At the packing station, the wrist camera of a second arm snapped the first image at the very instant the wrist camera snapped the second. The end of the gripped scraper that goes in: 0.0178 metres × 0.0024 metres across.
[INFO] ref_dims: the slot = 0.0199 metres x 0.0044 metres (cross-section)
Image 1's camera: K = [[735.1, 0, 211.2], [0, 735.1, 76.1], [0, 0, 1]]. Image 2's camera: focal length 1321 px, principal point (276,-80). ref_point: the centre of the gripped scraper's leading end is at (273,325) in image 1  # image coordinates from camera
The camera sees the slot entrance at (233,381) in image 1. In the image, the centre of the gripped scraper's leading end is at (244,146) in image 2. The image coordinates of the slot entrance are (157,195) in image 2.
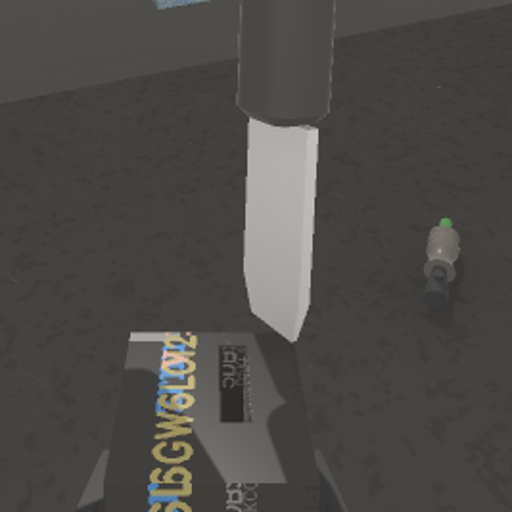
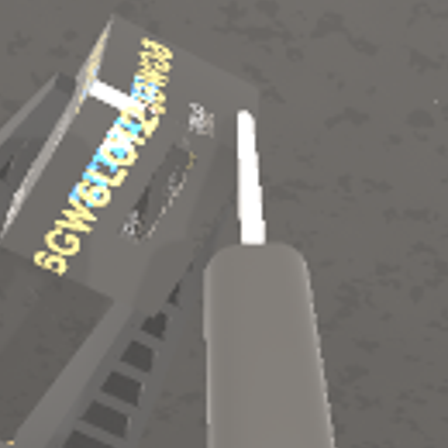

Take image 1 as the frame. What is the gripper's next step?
Swing the gripped scraper's back end 4° toward the camera, pivoting on its leading end. Twist it 31° clockwise, as seen from its back end. Move the gripped scraper 7 mm left and 16 mm toward the camera. Then slide it straight in.
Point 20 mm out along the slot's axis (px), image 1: (234,275)
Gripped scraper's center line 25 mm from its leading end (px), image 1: (278,201)
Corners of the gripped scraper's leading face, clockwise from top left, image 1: (251,311), (256,310), (296,340), (291,342)
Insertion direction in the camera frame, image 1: [0.00, 0.97, 0.24]
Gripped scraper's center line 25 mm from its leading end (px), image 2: (251,225)
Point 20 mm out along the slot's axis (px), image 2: (147,265)
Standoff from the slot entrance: 0 mm
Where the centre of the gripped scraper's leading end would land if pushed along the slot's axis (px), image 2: (244,145)
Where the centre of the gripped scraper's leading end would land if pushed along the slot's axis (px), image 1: (273,327)
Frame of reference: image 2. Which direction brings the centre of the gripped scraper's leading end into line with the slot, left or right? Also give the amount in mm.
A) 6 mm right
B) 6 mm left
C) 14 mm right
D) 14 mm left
D
